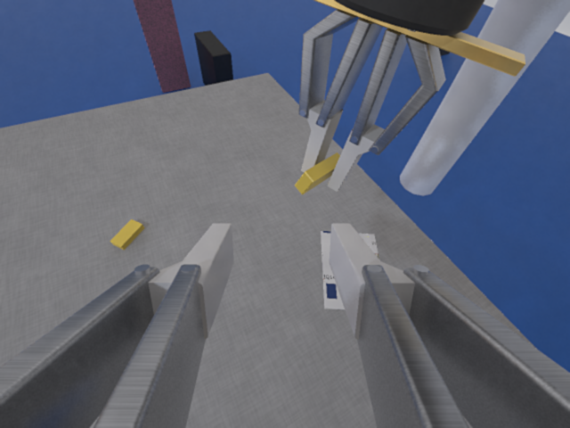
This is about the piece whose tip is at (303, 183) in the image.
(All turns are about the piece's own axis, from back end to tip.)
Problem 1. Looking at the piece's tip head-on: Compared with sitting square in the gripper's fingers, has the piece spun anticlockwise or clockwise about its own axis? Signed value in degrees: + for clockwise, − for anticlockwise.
16

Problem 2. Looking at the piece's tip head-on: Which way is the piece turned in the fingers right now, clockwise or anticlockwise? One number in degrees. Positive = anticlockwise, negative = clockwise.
-16

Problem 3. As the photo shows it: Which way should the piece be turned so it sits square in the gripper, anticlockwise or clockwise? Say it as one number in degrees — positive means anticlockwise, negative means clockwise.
16

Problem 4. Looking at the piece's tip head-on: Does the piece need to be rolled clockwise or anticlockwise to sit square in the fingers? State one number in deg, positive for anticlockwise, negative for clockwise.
16
